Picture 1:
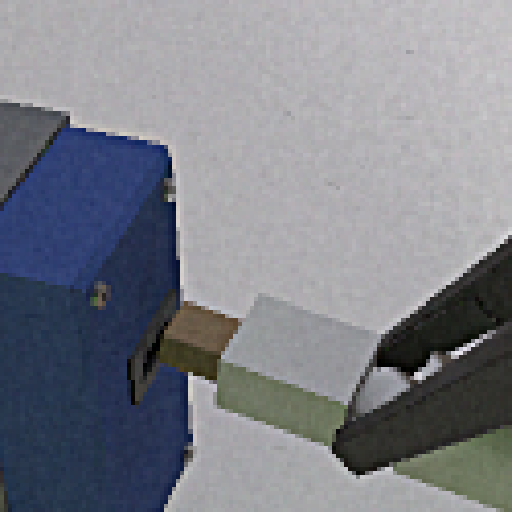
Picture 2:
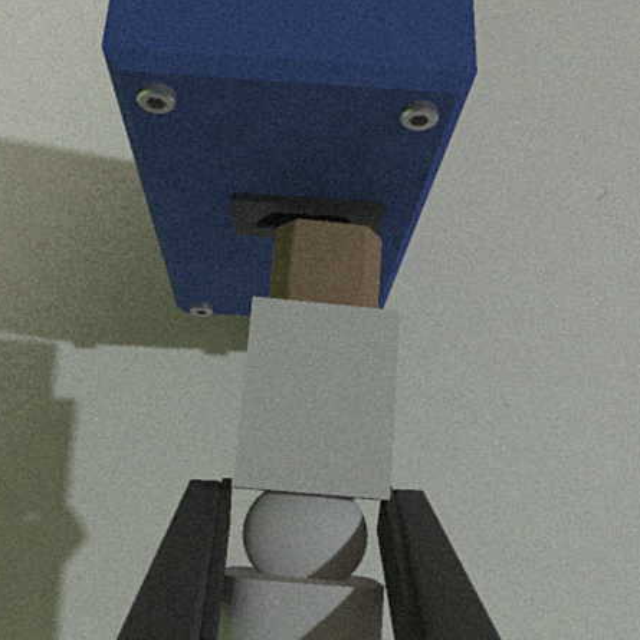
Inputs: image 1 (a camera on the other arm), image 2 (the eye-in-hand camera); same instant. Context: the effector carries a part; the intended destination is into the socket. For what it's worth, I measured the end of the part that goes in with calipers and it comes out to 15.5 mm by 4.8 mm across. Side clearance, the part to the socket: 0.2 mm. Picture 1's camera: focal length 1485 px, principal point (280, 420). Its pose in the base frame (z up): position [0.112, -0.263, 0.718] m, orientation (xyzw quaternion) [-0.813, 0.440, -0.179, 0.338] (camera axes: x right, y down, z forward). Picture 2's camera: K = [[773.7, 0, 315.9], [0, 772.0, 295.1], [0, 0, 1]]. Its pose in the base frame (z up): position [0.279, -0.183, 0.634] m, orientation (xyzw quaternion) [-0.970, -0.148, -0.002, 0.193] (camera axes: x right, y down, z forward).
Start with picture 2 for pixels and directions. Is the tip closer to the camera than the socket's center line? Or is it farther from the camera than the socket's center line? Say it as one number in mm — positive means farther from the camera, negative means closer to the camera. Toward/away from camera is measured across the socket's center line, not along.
-2.7

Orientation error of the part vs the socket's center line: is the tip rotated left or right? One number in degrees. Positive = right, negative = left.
3

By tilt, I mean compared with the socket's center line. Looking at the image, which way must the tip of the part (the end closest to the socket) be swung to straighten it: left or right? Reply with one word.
left

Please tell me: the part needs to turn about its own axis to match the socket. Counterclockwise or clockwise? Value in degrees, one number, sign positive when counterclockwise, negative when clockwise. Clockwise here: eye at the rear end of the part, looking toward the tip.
1

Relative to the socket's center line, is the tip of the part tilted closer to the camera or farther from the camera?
Closer

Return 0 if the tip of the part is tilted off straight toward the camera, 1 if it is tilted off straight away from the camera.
0
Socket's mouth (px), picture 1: (157, 347)
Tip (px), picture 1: (173, 326)
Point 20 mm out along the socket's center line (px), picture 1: (259, 370)
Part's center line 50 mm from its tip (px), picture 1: (429, 416)
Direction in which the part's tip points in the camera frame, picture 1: [-0.93, -0.33, 0.17]
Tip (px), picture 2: (330, 228)
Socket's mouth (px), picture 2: (306, 222)
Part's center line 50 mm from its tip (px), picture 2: (299, 601)
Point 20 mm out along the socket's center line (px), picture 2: (301, 352)
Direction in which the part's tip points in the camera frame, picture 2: [0.08, -0.96, 0.27]
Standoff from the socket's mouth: 2.1 mm
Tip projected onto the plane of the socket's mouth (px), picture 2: (330, 214)
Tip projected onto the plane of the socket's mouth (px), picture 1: (162, 324)
